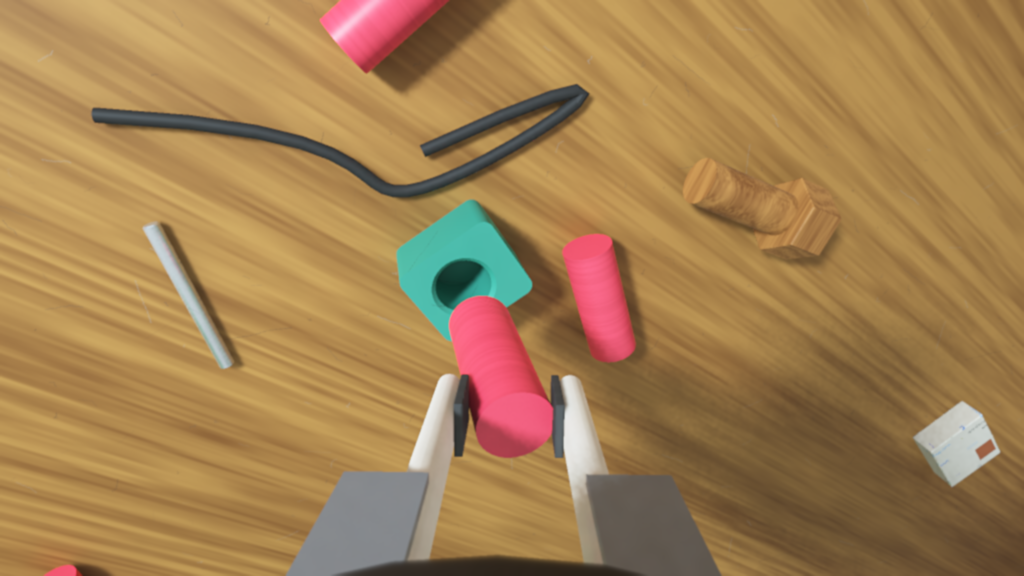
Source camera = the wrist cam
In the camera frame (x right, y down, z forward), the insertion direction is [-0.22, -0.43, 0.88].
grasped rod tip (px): (479, 323)
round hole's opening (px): (464, 288)
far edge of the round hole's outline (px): (472, 311)
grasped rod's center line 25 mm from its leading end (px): (492, 360)
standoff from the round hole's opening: 0.028 m
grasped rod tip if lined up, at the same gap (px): (475, 321)
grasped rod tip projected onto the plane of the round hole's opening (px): (468, 290)
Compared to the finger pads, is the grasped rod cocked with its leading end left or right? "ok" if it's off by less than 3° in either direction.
left
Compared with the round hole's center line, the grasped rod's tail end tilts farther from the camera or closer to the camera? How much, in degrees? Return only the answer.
0°
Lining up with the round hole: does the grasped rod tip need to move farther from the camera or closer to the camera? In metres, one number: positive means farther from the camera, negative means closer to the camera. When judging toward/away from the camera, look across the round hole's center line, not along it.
-0.002
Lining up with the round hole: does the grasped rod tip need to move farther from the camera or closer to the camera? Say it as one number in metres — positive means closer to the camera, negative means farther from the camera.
0.002
